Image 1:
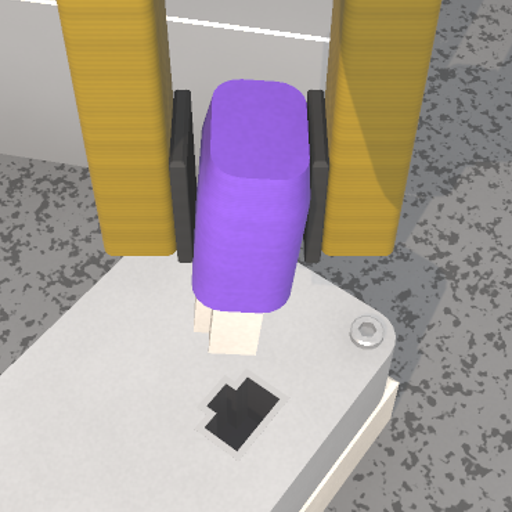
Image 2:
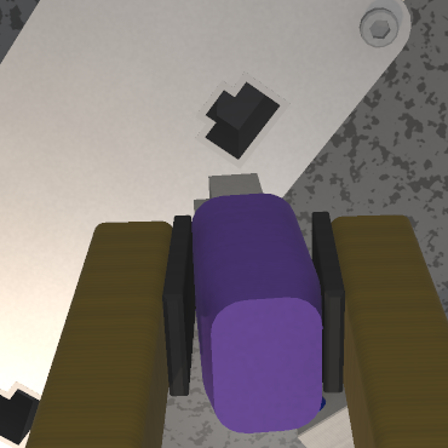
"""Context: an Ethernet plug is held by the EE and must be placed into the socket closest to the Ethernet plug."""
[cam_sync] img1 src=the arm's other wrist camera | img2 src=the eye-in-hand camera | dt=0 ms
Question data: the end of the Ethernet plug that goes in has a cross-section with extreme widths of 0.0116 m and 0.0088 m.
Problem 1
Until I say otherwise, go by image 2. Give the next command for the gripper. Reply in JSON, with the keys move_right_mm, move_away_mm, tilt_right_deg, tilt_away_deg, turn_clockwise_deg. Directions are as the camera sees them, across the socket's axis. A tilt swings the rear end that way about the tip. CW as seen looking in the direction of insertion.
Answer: {"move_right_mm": 1.2, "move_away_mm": -1.9, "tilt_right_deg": -5, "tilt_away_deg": 2, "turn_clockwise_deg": 37}
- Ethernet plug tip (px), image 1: (232, 320)
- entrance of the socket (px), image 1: (242, 413)
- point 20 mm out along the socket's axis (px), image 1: (241, 353)
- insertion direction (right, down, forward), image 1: [0.00, 0.64, 0.77]
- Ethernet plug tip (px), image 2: (234, 213)
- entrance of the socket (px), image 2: (242, 121)
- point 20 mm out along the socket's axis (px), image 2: (242, 165)
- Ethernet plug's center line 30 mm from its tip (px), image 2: (257, 320)
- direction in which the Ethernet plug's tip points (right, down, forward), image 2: [-0.08, -0.41, 0.91]
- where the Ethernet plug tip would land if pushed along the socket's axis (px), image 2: (235, 131)
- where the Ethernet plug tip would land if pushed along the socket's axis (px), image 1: (234, 423)
